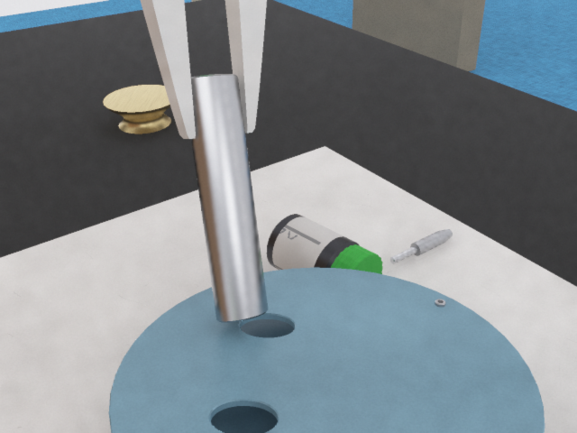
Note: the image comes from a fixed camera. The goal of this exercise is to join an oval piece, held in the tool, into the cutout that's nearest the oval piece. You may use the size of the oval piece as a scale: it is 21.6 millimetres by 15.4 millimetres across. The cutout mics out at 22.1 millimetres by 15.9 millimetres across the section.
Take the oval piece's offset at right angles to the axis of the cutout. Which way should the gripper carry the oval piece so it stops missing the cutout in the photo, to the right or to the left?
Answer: It should carry it to the right.
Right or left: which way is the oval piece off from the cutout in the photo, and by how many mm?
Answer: Left, 9.5 mm
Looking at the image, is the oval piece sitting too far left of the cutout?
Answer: Yes
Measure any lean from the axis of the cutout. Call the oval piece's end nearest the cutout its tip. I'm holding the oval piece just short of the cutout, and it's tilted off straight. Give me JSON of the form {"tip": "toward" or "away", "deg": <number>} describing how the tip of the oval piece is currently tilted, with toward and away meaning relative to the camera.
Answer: {"tip": "toward", "deg": 19}
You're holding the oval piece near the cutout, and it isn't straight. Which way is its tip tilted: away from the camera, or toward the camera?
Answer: toward
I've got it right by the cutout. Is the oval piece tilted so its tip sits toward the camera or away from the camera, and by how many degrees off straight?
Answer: Tip toward the camera, 19°
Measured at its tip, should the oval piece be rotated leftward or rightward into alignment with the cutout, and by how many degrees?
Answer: Leftward, 5°
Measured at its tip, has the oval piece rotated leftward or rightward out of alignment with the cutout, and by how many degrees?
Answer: Rightward, 5°
